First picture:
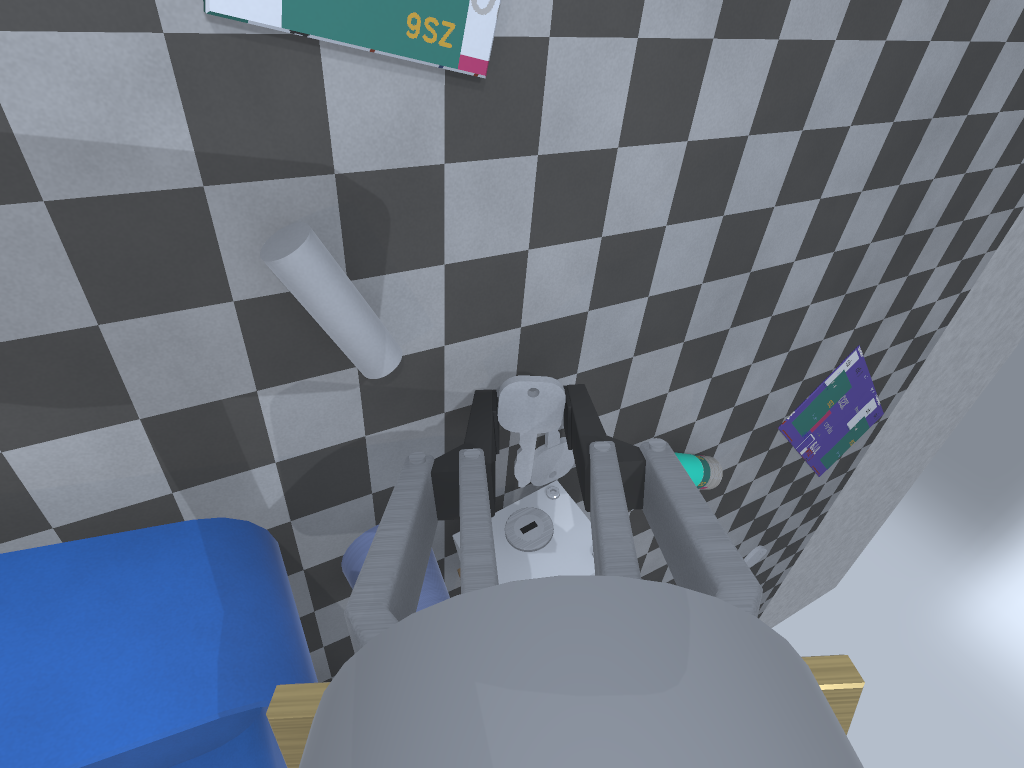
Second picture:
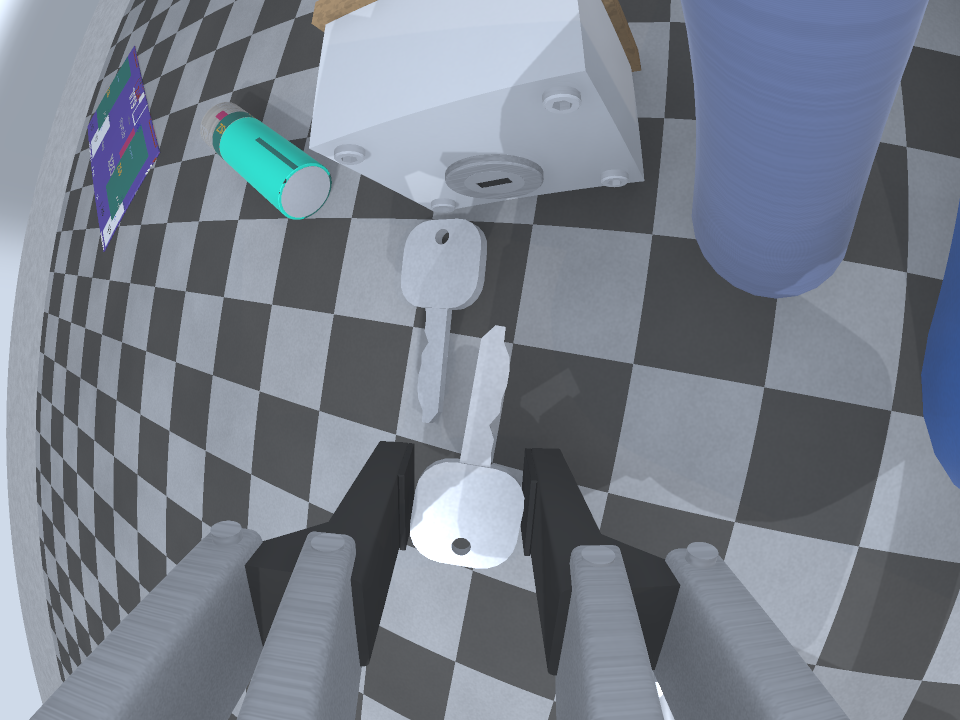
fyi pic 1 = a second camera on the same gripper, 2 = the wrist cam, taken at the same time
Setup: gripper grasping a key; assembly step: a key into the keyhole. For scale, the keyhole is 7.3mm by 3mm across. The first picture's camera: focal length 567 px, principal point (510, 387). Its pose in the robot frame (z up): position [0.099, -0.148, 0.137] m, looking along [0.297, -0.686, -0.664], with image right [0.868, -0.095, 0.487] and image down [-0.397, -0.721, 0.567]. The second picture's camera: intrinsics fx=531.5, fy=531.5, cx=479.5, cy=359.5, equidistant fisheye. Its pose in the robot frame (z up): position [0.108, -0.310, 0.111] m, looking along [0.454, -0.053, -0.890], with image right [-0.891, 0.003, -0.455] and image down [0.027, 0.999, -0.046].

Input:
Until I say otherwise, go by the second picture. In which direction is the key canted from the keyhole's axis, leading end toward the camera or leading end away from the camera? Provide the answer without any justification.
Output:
Toward
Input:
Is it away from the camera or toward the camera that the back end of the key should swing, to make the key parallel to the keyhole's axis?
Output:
Toward
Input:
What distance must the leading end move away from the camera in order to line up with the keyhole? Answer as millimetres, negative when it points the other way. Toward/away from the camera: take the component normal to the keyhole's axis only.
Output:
0
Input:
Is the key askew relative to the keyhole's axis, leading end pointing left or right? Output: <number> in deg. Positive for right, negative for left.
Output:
10
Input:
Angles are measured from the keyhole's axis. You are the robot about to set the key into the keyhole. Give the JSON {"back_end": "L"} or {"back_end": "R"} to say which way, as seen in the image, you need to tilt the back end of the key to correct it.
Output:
{"back_end": "R"}
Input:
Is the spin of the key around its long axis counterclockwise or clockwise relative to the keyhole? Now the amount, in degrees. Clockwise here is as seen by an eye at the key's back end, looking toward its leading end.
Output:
Clockwise, 28 degrees
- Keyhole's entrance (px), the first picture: (528, 527)
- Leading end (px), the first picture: (520, 485)
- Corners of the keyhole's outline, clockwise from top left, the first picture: (519, 529), (534, 520), (538, 526), (523, 534)
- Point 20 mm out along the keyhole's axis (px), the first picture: (525, 499)
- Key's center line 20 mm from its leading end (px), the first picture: (525, 446)
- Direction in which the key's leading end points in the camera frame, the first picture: [-0.08, 0.80, 0.60]
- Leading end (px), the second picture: (500, 326)
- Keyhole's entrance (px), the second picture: (494, 182)
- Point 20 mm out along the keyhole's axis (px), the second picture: (495, 276)
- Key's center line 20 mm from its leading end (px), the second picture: (482, 425)
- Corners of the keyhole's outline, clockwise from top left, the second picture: (475, 183), (507, 177), (513, 182), (482, 188)
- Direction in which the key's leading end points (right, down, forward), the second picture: [0.17, -0.98, -0.05]
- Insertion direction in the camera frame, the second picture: [0.00, -1.00, 0.05]
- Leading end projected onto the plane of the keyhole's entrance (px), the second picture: (498, 181)
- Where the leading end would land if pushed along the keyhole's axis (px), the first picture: (526, 528)
